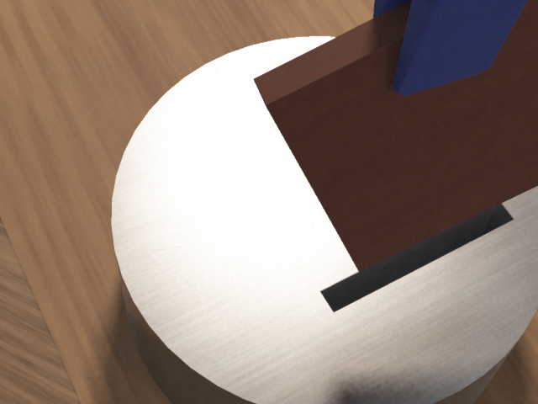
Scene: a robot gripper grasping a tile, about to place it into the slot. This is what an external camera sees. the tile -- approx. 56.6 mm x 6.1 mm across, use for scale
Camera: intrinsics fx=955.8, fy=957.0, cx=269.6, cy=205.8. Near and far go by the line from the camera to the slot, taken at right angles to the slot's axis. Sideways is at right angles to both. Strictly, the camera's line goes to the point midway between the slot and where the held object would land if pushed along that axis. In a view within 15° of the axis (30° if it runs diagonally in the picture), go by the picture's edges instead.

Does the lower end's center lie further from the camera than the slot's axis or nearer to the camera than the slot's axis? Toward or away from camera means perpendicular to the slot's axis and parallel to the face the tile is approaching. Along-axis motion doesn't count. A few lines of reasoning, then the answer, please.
Lower end at (466, 206), slot at (419, 254)
Gap along the axis ≈ 35.8 mm
Pushed straight in, it lands at (435, 277)
Its miss has a component of 15.6 px nearer to the camera
Scale that way ≈ 3.35 px/mm
Offset = 15.6 / 3.35 = 4.7 mm
=> nearer
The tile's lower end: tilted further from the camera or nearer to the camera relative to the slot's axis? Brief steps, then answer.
Lower end at (466, 206)
30 mm back along its center line: (451, 144)
If it were straight, that would be at (500, 129)
The difference has a component of 26.3 px nearer to the camera
At about 4.02 px/mm, that's 26.3 / 4.02 = 6.5 mm
Its upper end leans asin(6.5 / 30) = 13° that way, so its lower end points further from the camera
=> further
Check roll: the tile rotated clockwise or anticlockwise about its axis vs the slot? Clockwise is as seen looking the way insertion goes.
clockwise
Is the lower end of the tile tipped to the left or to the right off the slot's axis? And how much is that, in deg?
right, 15°
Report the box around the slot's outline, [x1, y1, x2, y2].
[320, 200, 513, 311]
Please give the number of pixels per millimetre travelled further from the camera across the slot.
3.3
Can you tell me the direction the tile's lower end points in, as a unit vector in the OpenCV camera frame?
[0.28, 0.41, 0.87]
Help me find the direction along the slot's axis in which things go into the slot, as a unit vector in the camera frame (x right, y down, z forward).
[-0.05, 0.51, 0.86]
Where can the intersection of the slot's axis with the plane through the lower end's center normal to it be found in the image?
(448, 180)
